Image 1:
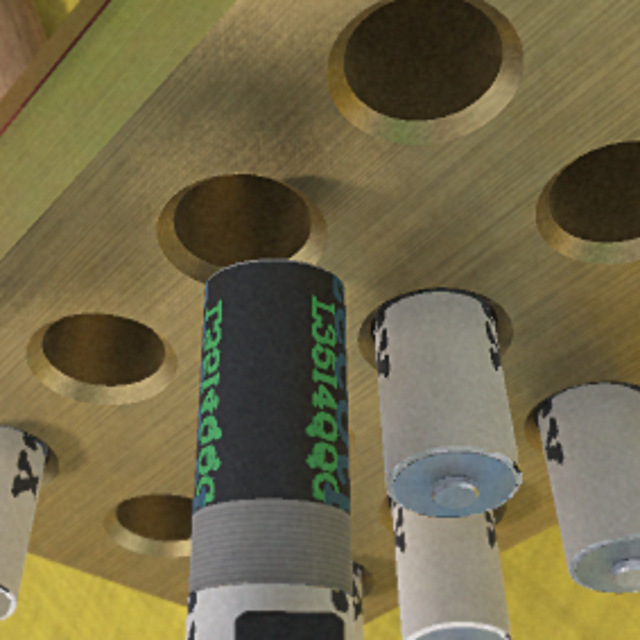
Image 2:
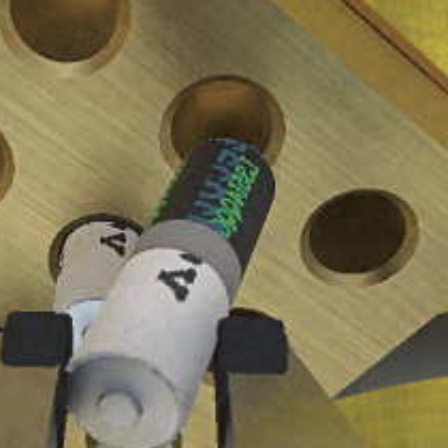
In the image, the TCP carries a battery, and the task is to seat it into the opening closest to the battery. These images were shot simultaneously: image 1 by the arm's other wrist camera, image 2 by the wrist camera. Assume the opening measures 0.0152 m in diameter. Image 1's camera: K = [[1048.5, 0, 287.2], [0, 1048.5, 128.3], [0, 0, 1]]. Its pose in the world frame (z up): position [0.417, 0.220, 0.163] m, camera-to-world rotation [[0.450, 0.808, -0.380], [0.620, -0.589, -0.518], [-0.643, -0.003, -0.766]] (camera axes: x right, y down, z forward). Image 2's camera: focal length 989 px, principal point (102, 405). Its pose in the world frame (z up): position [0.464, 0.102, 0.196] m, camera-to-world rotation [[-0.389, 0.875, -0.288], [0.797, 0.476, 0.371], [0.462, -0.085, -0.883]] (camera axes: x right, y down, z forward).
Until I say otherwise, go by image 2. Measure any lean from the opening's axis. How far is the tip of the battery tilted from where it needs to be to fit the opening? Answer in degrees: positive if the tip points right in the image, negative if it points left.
+15°
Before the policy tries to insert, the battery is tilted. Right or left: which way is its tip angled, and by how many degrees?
Right, 15 degrees
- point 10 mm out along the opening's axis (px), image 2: (224, 168)
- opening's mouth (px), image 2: (221, 135)
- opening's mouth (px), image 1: (242, 235)
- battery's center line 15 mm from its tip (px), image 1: (272, 433)
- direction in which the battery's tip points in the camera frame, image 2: [0.32, -0.63, 0.71]
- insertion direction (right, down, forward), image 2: [0.05, -0.67, 0.74]
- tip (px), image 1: (275, 287)
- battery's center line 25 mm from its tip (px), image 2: (181, 278)
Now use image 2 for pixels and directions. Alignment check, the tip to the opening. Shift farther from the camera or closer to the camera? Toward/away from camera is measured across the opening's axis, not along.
closer
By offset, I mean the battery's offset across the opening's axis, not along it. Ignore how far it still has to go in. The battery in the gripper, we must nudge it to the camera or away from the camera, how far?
To the camera, 4 mm.
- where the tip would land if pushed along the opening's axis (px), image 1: (275, 231)
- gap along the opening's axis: 8 mm
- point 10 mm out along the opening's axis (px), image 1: (238, 308)
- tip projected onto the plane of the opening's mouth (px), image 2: (224, 158)
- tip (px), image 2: (226, 183)
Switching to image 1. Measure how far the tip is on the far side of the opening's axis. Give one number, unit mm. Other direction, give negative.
-1
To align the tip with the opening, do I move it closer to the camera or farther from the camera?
farther
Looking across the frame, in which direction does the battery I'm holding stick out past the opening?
To the right.
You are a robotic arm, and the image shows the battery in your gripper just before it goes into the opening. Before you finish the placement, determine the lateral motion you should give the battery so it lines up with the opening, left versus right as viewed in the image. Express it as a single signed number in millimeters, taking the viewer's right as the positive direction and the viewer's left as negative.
-4 mm
